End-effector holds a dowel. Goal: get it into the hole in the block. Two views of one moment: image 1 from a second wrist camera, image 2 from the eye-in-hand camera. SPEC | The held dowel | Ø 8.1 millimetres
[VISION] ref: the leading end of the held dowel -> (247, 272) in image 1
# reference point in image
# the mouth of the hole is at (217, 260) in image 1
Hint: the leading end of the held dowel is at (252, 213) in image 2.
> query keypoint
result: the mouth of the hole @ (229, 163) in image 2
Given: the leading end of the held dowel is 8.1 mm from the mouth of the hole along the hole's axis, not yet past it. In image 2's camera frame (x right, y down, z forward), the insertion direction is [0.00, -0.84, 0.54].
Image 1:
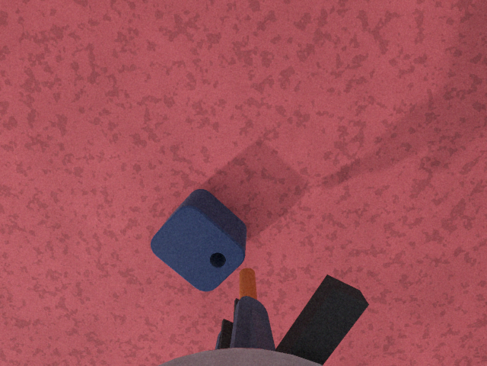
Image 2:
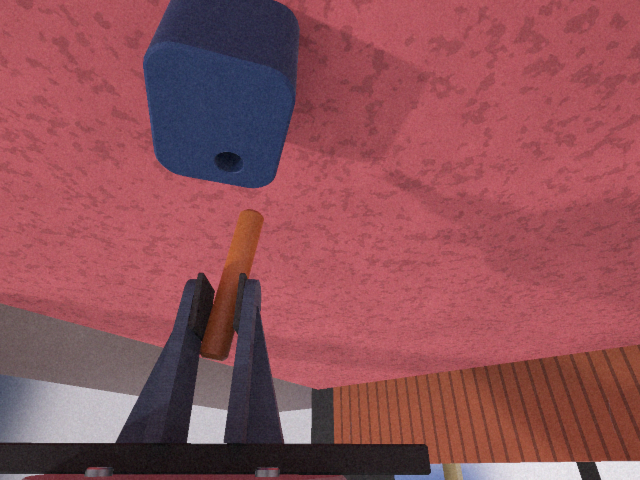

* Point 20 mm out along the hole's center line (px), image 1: (212, 282)
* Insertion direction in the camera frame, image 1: [0.04, -0.25, 0.97]
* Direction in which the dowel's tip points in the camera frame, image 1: [-0.03, -0.45, 0.89]
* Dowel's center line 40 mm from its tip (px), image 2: (219, 335)
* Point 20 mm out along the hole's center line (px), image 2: (219, 215)
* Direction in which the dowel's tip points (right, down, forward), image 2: [0.17, -0.90, 0.40]
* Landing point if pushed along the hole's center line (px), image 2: (255, 194)
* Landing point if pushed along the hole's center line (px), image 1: (247, 263)
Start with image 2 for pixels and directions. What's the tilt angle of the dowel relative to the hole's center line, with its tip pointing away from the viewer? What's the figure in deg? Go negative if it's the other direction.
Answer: -11
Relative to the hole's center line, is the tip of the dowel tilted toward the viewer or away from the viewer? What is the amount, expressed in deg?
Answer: Toward, 11 degrees
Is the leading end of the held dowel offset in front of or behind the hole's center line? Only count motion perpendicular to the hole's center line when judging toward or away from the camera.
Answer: Behind
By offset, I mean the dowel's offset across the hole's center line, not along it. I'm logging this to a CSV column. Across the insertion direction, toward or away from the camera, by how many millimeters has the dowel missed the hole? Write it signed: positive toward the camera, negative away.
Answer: -12.9
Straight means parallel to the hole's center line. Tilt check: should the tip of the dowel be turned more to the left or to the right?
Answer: left
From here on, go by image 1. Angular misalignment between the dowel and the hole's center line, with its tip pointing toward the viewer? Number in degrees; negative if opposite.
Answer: 12
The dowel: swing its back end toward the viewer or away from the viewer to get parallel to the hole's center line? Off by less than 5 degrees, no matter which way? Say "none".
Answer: Toward
